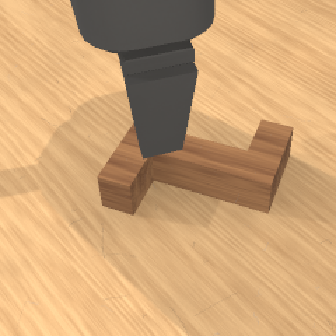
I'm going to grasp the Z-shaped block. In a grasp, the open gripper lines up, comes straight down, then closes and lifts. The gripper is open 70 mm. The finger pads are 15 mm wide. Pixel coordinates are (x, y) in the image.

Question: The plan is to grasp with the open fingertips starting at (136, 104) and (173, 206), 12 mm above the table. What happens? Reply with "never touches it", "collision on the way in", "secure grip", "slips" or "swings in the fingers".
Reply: secure grip
